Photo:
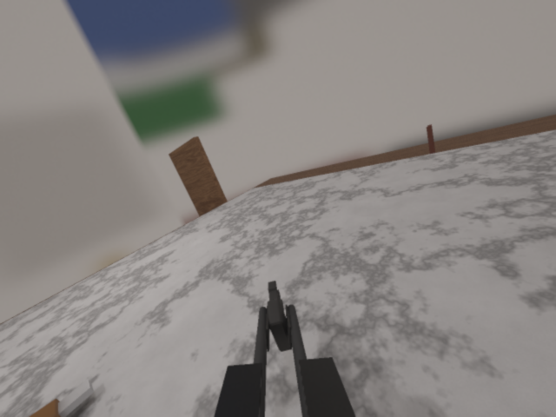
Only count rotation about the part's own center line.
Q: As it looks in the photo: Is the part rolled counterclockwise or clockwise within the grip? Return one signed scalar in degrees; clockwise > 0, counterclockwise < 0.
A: -11
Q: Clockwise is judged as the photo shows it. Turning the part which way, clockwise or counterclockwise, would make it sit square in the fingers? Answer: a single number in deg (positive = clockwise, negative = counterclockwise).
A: 11
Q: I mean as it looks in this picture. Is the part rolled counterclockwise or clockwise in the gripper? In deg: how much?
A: Counterclockwise, 11 deg
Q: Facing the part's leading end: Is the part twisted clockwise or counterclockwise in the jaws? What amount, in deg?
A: Clockwise, 11 deg
